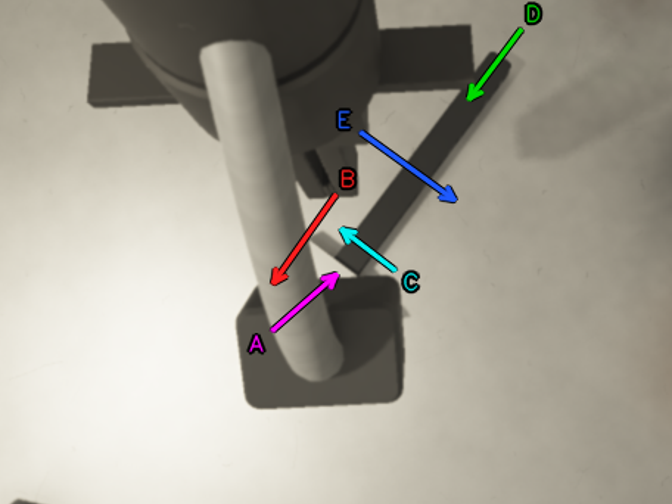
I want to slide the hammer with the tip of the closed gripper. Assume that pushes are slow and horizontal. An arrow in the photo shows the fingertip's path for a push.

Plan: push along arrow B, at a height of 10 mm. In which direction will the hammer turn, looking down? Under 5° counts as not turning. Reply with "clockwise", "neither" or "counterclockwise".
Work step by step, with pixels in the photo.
The push goes from (335, 195) to (273, 282).
In the photo, it goes mostly down.
The center of mass is at (345, 262).
The push's line passes left of the center of mass.
Pushing down, left of the center of mass, turns it counterclockwise.
Answer: counterclockwise
